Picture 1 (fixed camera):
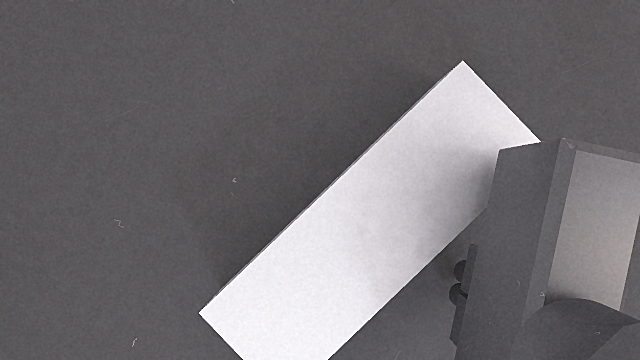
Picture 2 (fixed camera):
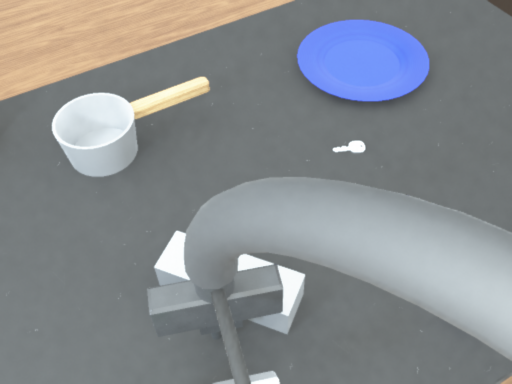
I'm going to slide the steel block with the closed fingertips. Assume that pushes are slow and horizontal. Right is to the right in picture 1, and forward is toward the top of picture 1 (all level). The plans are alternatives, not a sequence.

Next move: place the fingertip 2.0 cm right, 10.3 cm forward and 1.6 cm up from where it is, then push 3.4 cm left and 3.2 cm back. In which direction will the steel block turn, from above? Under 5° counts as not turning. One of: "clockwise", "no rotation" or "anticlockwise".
no rotation

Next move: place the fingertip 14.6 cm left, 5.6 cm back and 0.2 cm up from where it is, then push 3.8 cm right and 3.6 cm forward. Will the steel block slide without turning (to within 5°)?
Yes

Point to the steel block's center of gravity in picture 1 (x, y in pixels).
[368, 226]

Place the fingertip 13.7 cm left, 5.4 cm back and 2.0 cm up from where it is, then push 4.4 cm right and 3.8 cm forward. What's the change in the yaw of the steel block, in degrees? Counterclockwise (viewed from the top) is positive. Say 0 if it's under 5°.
0

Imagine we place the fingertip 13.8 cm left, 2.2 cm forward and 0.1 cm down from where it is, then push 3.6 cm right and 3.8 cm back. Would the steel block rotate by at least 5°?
Yes.

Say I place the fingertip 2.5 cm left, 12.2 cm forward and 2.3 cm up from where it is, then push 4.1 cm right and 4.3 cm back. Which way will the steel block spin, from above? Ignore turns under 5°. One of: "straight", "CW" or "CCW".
CW

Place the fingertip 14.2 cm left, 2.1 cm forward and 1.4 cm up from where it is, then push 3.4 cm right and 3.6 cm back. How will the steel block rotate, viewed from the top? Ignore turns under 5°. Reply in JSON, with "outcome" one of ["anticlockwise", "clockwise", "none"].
{"outcome": "anticlockwise"}
